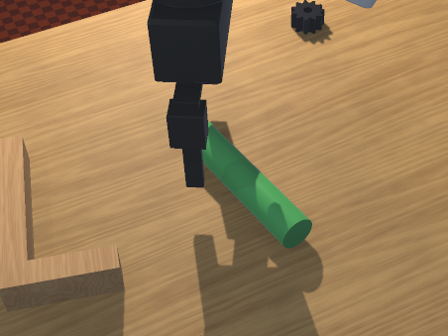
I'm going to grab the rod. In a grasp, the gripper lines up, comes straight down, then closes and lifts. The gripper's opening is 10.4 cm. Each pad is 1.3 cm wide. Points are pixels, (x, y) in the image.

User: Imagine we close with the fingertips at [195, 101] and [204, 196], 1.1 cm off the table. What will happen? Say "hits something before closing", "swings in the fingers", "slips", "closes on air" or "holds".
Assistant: slips
